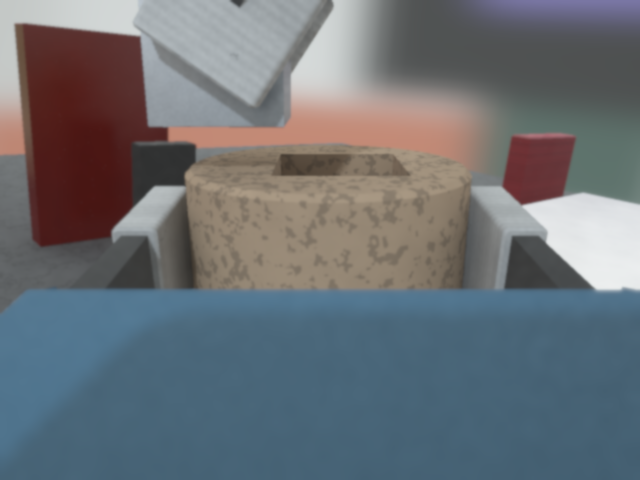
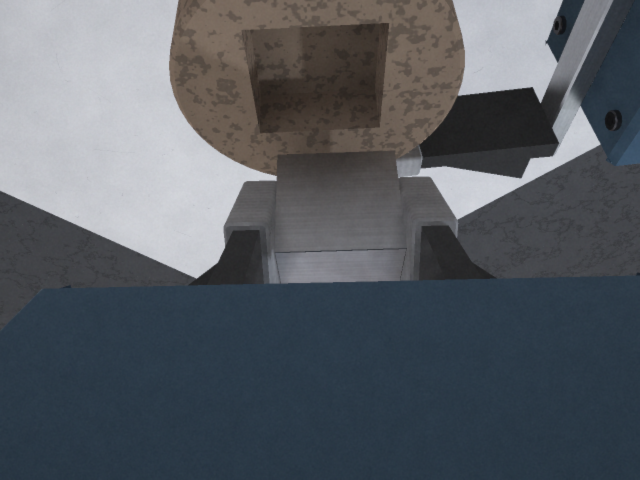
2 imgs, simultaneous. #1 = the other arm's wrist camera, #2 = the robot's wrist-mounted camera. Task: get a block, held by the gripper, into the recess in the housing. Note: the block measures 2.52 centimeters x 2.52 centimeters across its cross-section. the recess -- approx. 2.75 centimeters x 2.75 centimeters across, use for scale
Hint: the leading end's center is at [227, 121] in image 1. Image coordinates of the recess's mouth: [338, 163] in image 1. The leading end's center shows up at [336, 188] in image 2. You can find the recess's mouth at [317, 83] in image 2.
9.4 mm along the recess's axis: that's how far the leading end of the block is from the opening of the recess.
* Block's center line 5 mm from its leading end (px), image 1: [226, 96]
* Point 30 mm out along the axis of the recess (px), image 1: [340, 16]
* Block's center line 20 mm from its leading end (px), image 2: [339, 261]
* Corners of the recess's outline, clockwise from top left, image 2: [241, 30], [389, 22], [379, 127], [259, 133]
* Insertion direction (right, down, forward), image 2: [-0.04, -0.85, 0.53]
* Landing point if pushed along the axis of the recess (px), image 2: [334, 157]
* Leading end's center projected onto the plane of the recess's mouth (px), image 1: [229, 166]
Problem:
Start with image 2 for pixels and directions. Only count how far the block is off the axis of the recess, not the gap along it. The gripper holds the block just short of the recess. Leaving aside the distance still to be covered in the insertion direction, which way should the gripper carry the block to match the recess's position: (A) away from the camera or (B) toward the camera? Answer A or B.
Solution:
B
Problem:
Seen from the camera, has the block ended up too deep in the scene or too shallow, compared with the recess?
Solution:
Too deep
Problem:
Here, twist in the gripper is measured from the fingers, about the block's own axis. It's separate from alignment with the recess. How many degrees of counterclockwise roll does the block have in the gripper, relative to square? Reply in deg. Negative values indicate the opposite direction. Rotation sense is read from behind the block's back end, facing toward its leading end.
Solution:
0
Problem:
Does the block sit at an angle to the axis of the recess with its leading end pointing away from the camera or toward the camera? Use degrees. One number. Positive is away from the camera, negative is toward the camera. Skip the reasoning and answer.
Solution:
0
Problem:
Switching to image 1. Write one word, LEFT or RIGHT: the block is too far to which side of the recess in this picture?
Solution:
LEFT
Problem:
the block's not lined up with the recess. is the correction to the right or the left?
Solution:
to the right
